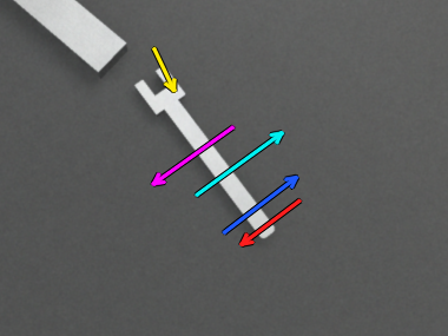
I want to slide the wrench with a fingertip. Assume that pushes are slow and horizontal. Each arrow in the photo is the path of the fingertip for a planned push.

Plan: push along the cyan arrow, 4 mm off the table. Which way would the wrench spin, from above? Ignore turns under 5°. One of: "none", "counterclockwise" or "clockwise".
counterclockwise
